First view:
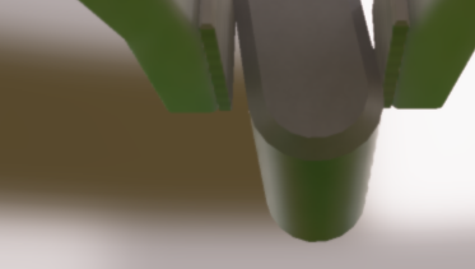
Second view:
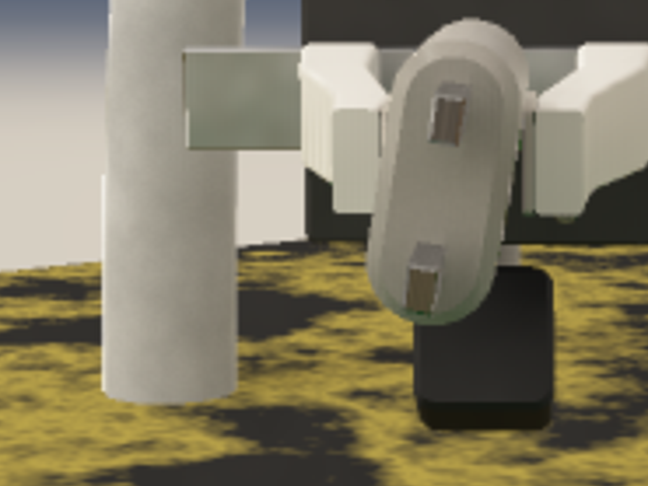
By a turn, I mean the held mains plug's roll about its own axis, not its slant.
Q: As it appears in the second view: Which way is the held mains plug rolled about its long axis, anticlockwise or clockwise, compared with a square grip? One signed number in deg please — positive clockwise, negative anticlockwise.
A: +9

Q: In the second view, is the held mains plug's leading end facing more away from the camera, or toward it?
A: toward

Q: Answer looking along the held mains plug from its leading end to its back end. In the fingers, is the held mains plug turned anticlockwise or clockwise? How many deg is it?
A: 9° clockwise

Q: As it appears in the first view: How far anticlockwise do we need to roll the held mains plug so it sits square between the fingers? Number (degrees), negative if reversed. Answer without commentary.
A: -9
